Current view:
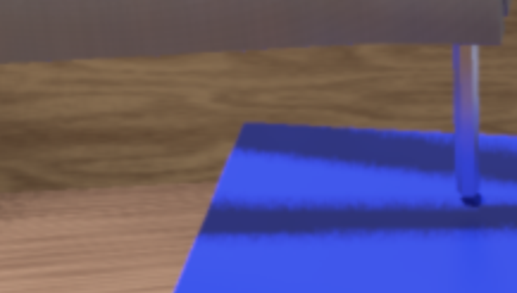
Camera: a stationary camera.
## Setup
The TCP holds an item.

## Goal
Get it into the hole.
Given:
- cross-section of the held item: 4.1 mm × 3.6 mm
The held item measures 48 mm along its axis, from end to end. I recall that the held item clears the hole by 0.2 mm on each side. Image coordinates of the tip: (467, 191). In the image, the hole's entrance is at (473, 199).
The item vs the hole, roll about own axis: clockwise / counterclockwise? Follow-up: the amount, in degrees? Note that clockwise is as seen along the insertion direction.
Can't tell exactly from this view: probably between 12° clockwise and 28° counterclockwise. I'd look again from closer, or from another side.

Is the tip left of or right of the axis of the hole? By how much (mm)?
Left, 0.8 mm

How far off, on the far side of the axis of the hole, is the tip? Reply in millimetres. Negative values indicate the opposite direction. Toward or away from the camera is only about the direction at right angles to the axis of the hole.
-3.2

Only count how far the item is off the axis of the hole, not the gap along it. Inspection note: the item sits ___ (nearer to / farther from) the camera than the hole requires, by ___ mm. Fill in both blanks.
Nearer to, 3.2 mm

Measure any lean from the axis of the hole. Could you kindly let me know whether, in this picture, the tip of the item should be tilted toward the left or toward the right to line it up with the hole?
The tip should be tilted toward the right.

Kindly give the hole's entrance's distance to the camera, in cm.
37.1 cm

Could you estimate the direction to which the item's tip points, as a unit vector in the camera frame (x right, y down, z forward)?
[0.09, 0.91, 0.41]

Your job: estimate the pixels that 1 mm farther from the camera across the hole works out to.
3.4

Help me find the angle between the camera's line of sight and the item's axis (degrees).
54°

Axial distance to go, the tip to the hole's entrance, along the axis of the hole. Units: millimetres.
4.2 mm

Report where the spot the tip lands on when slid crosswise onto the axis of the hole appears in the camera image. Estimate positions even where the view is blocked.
(471, 180)

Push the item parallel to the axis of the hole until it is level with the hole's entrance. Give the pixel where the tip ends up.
(469, 210)
